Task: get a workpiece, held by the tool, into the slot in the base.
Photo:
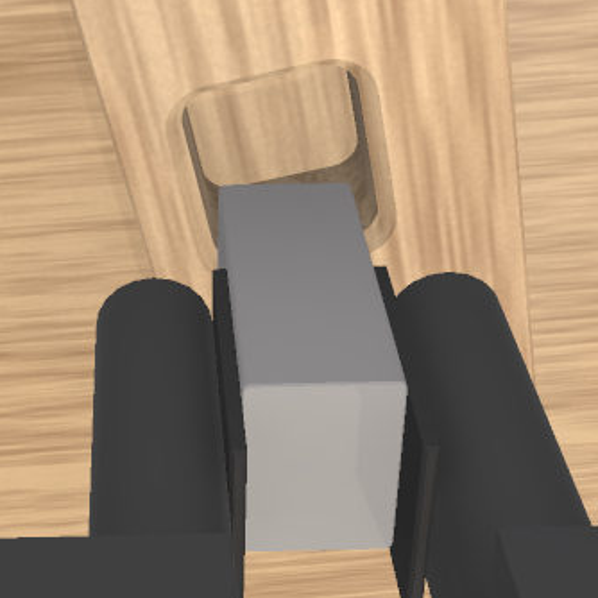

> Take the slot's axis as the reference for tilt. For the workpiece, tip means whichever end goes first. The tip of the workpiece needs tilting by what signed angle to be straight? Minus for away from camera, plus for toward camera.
+9°
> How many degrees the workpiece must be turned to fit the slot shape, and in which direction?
12° counterclockwise
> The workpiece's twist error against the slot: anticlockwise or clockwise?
The twist error is clockwise.
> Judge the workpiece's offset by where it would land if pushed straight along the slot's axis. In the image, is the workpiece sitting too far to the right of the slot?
No
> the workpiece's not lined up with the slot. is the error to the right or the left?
to the left
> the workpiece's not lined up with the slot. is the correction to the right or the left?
to the right
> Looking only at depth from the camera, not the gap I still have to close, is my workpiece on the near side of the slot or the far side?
It's on the far side.
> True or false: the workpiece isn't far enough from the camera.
False
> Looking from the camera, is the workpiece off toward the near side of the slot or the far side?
Far side
